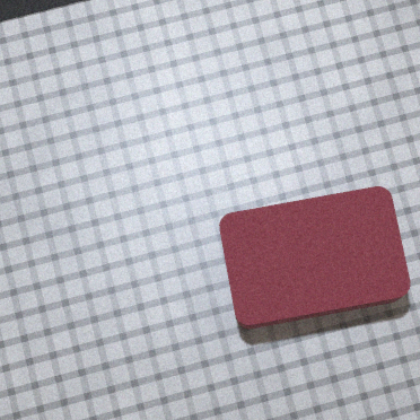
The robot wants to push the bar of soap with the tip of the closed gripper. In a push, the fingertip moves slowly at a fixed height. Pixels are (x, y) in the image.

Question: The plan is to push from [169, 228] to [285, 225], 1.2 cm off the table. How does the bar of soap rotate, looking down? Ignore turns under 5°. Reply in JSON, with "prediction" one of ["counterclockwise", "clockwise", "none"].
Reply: {"prediction": "clockwise"}
